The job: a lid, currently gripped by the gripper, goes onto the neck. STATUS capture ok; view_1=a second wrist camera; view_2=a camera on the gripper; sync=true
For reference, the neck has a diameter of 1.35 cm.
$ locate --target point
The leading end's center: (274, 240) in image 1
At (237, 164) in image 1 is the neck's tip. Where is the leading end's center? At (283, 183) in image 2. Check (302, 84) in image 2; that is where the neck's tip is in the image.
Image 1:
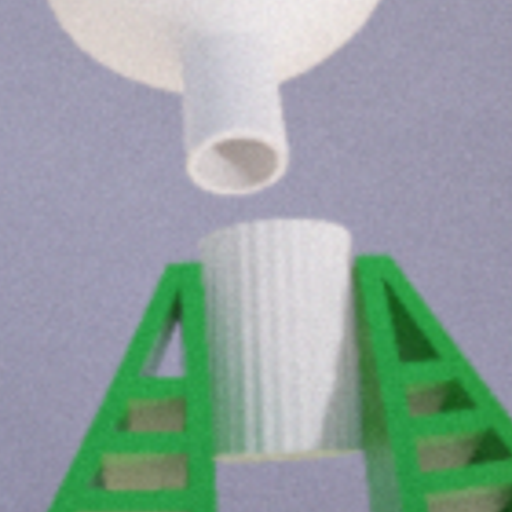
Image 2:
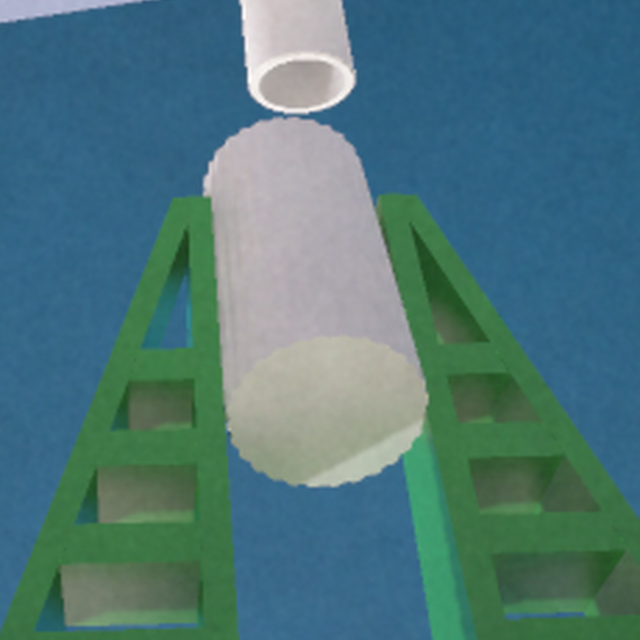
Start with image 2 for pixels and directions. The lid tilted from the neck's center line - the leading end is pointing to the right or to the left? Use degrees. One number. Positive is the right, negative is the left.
-4
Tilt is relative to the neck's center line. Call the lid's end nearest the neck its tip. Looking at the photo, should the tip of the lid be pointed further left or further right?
It should be pointed further right.
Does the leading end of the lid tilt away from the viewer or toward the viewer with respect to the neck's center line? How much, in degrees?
Away, 19°
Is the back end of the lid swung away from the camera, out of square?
No
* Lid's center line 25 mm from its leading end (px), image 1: (283, 436)
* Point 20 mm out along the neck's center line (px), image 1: (249, 289)
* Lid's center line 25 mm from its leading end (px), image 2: (323, 387)
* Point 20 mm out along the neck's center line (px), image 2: (324, 249)
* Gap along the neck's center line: 12.6 mm
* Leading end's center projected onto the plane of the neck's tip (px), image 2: (272, 84)
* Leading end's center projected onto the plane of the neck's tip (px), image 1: (265, 164)
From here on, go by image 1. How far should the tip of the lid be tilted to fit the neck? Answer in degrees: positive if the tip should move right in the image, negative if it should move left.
-4°
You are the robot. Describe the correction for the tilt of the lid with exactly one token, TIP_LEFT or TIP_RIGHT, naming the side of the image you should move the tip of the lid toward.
TIP_LEFT
